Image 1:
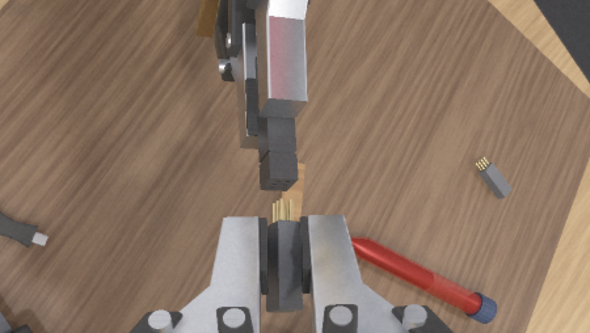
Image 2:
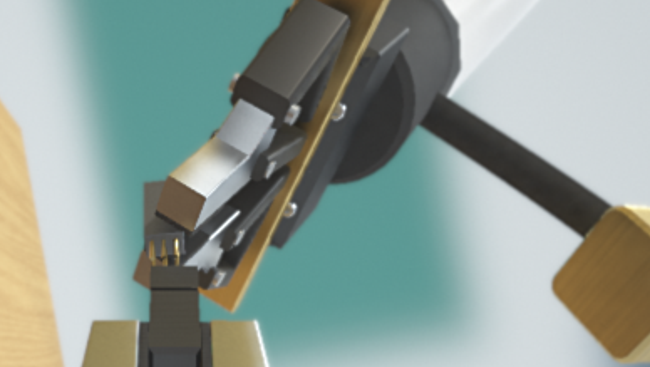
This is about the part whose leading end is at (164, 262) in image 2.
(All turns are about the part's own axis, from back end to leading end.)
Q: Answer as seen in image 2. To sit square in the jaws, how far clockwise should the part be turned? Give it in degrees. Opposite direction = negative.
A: 23

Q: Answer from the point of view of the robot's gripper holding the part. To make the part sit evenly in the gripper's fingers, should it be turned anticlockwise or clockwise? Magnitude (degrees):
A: Anticlockwise, 23°
